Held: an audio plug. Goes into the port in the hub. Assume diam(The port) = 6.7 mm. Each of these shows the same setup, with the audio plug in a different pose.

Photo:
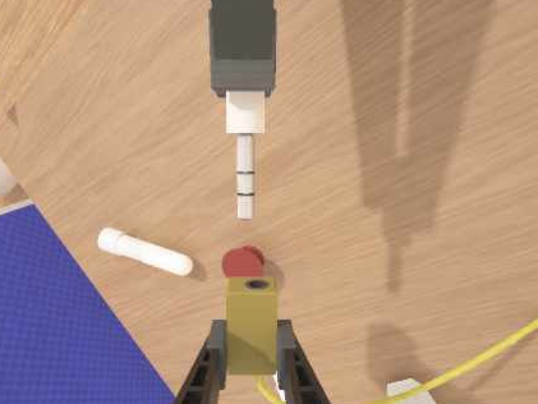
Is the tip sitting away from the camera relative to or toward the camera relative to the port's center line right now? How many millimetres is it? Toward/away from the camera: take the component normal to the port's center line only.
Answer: 0.1 mm away
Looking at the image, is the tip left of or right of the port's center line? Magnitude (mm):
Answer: 4.2 mm left
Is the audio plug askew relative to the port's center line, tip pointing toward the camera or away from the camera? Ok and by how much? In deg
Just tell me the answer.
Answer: 0.0°
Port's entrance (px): [257, 284]

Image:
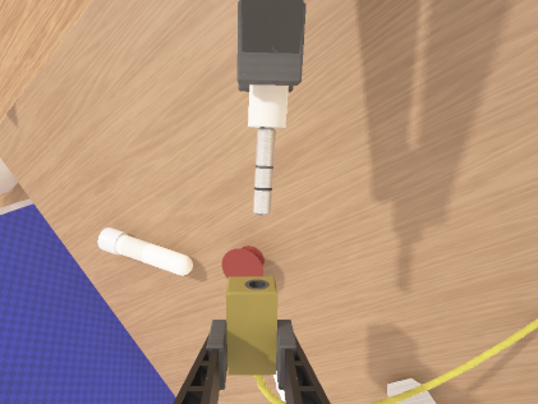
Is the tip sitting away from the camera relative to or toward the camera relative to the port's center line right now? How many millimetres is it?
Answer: 0.9 mm toward
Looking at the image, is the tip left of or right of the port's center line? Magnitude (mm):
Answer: 1.6 mm right
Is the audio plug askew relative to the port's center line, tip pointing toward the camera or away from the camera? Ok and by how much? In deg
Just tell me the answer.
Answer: 2.0° toward
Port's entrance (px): [257, 284]

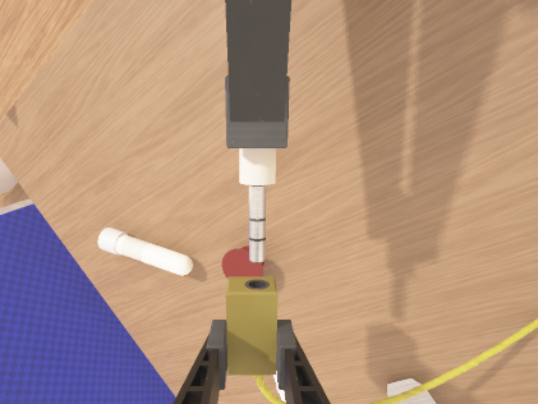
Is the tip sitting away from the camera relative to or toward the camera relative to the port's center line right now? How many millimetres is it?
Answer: 0.0 mm
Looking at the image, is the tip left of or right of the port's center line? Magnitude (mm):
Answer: 0.0 mm
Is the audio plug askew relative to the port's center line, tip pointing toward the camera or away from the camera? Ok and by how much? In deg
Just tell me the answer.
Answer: 0.0°
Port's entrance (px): [257, 284]

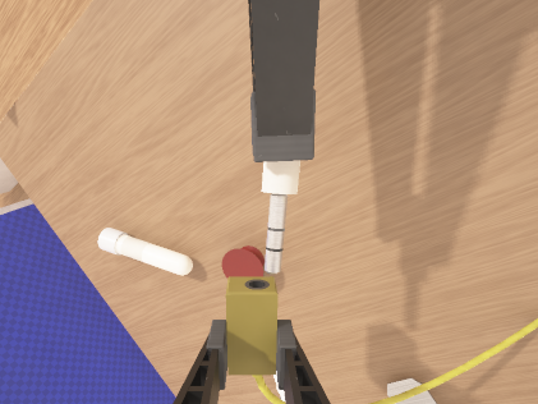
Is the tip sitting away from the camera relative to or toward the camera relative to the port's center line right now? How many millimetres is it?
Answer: 3.6 mm toward
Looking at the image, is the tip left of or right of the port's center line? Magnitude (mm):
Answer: 5.9 mm right
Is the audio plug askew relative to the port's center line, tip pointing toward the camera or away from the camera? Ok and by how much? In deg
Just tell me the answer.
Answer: 4.6° toward
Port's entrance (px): [257, 284]

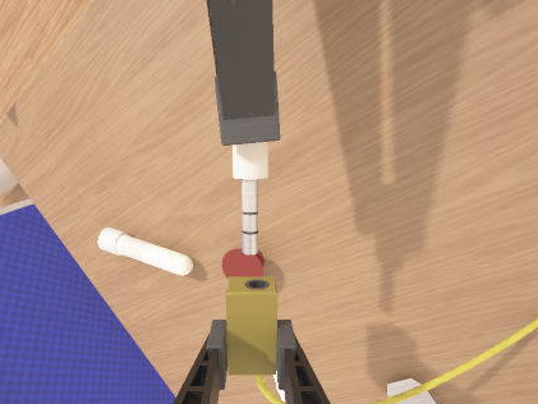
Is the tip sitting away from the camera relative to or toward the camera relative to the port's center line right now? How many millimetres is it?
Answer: 4.8 mm away
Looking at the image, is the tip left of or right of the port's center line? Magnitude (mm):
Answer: 2.7 mm left
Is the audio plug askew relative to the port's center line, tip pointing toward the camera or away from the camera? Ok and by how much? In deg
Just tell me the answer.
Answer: 0.0°
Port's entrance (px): [257, 284]

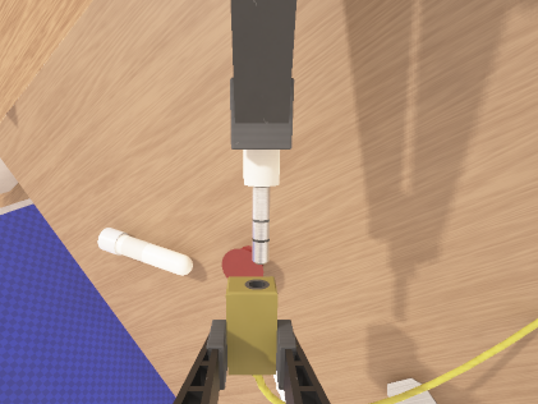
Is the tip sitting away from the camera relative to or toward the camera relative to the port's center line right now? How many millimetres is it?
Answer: 0.0 mm
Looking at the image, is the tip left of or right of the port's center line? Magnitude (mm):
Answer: 1.4 mm right
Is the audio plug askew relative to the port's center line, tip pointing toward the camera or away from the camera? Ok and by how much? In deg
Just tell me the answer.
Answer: 0.4° toward
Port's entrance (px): [257, 284]

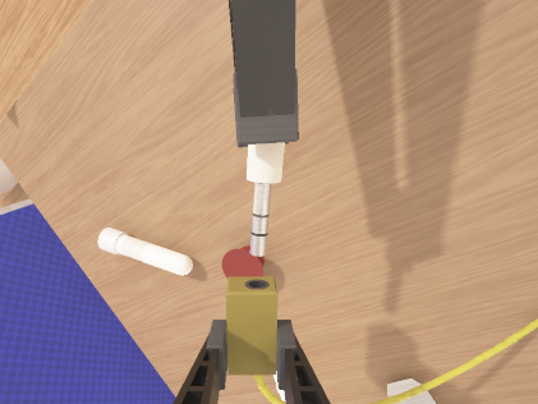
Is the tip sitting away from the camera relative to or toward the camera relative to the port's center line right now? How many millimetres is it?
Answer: 5.0 mm away
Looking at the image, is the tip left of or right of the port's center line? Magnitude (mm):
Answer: 0.2 mm right
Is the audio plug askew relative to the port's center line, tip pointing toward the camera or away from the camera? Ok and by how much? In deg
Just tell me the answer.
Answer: 4.0° away
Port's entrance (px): [257, 284]

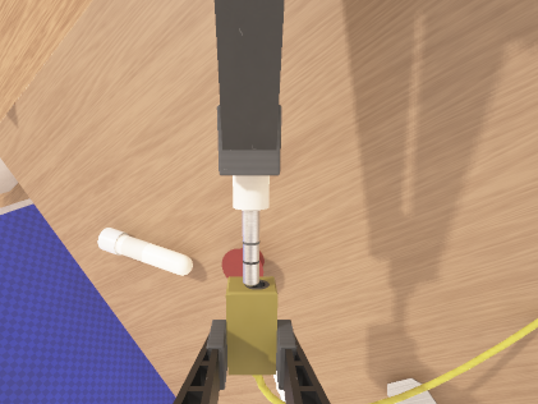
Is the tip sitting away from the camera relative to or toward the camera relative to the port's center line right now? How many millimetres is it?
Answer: 3.2 mm toward
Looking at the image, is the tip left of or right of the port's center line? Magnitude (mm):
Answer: 2.3 mm left
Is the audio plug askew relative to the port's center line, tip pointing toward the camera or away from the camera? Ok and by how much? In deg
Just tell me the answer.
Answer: 0.0°
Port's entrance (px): [257, 284]
